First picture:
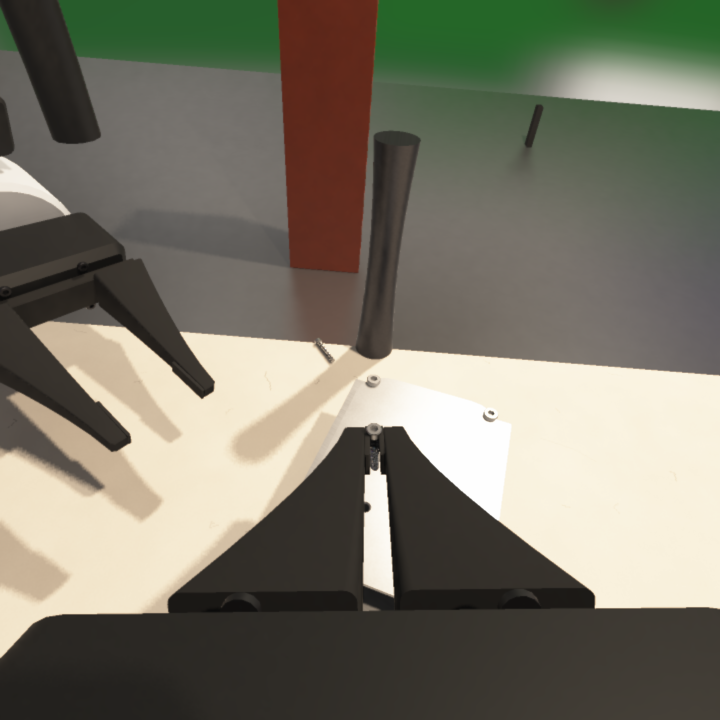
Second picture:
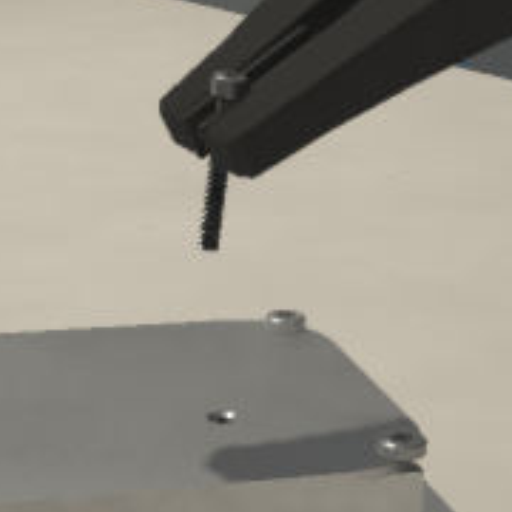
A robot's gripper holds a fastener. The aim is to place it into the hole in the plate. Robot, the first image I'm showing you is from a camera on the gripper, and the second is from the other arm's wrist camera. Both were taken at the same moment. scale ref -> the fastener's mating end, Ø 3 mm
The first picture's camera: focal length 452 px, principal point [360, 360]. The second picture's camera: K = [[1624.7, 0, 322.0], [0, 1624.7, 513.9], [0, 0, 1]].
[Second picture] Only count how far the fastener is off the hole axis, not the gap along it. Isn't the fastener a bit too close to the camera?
No

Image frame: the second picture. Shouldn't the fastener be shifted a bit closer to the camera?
Yes

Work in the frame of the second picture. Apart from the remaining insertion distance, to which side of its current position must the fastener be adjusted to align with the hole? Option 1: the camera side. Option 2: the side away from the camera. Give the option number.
1

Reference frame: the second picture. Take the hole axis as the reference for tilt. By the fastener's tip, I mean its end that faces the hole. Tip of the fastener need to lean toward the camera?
Yes

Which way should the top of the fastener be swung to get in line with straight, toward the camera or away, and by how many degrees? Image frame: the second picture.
Away from the camera, 2.3°

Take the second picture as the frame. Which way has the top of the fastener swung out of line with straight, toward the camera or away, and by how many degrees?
Toward the camera, 2.3°

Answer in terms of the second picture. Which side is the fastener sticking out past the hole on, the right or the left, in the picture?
left

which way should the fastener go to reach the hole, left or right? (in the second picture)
right

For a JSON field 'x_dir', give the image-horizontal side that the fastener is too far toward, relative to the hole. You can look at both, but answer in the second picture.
left

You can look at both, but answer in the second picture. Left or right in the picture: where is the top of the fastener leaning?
Right

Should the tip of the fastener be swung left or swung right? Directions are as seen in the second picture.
It should be swung right.

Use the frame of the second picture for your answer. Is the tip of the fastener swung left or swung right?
It's swung left.
